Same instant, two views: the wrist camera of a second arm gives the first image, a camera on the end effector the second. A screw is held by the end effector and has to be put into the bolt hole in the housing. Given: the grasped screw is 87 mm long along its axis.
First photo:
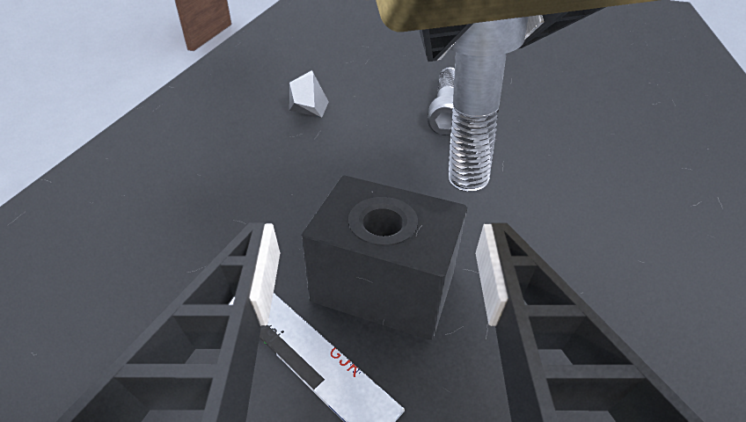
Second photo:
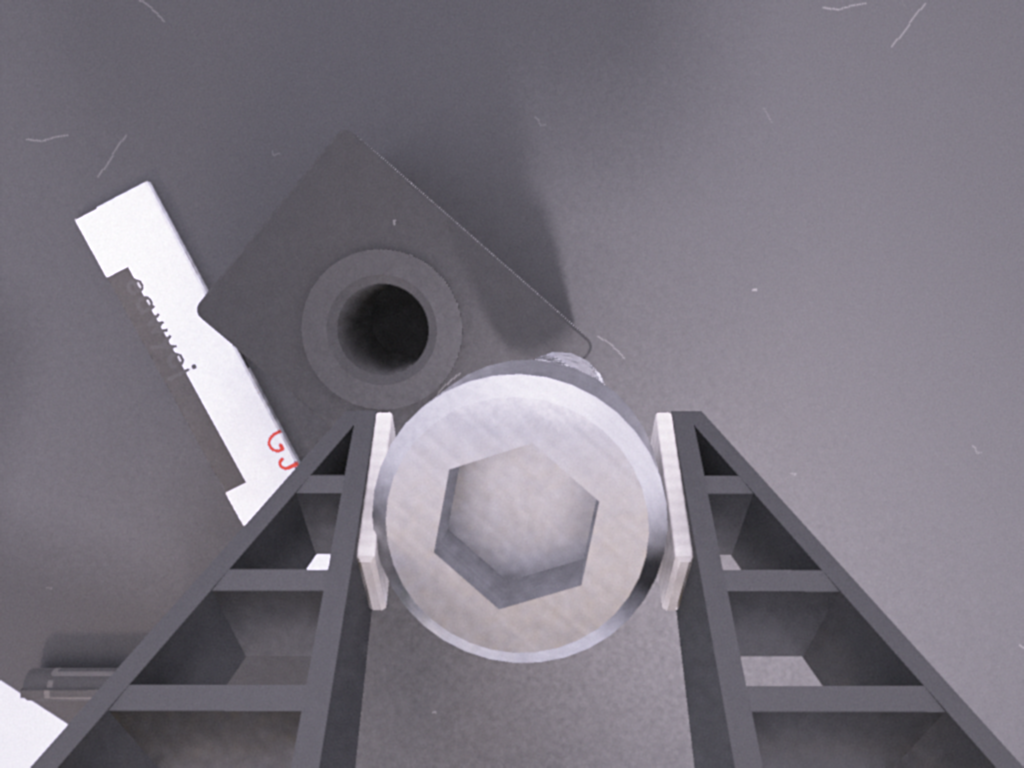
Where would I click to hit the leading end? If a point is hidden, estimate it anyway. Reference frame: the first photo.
(468, 179)
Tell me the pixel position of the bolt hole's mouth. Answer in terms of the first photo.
(383, 219)
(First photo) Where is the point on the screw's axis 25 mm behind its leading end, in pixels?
(472, 136)
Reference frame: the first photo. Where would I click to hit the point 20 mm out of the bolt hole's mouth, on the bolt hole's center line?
(384, 189)
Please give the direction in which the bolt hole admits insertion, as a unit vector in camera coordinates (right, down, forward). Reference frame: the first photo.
[-0.02, 0.74, 0.67]
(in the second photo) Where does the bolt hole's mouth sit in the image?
(381, 330)
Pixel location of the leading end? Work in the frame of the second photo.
(559, 400)
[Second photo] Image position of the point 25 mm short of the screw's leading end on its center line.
(551, 421)
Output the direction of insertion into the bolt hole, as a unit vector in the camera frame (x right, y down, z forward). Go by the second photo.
[0.00, -0.13, 0.99]
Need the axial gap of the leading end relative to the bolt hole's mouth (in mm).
25
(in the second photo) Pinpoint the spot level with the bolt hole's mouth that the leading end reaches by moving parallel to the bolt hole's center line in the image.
(553, 384)
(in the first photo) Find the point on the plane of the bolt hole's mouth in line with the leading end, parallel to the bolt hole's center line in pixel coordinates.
(460, 217)
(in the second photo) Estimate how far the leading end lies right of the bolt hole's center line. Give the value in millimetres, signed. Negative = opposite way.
+39
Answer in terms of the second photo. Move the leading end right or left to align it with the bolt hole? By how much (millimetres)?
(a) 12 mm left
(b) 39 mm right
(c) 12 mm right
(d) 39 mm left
d
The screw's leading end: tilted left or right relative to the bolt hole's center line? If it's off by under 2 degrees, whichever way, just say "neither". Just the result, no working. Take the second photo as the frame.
right
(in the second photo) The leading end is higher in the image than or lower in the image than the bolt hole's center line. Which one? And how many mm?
12 mm lower
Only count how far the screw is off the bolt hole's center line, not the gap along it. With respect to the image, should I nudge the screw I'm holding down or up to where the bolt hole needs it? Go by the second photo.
up
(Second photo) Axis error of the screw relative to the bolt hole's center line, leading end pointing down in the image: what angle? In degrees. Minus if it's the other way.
0
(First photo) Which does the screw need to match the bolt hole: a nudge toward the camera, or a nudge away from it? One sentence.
It needs a nudge toward the camera.
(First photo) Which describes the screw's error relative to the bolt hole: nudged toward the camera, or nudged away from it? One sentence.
It's nudged away from the camera.
